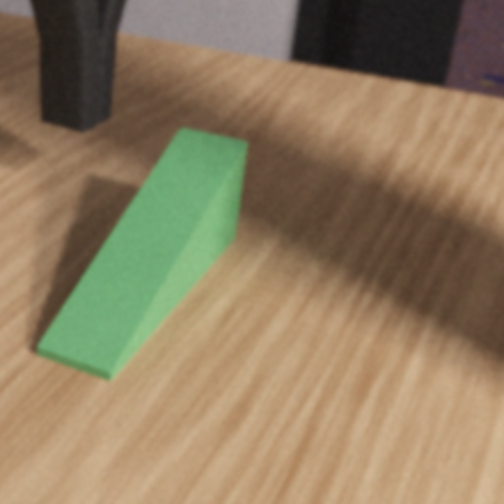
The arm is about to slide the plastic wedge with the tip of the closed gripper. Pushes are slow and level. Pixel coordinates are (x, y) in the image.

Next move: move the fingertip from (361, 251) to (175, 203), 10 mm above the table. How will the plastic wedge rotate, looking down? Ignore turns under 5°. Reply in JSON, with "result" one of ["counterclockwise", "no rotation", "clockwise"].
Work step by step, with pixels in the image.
In the image, it goes mostly left.
The center of mass is at (166, 239). Projected to the push's height, it's at (165, 246).
The push's line passes above the center of mass.
Pushing left, above the center of mass, turns it counterclockwise.
Answer: {"result": "counterclockwise"}
